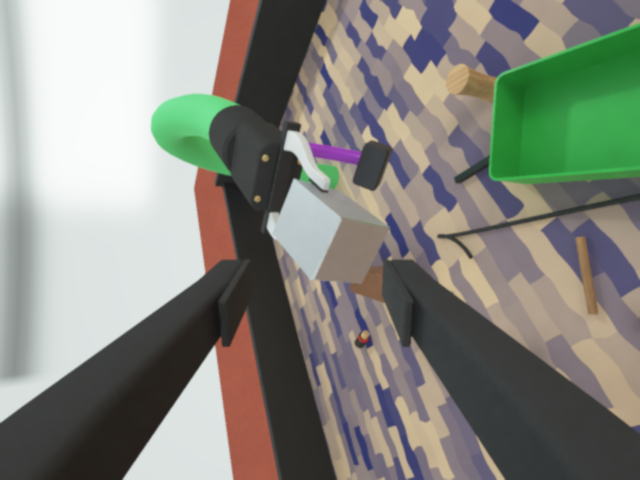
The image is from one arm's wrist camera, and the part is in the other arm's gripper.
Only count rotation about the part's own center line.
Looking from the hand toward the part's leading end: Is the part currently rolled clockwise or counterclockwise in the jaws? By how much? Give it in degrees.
11.0° counterclockwise
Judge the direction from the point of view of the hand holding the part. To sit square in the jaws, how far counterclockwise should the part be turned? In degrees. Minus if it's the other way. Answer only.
-11.0
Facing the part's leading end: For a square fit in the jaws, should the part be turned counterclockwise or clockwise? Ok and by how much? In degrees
11.0° counterclockwise
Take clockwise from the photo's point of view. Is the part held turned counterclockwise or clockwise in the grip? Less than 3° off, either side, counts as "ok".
Clockwise
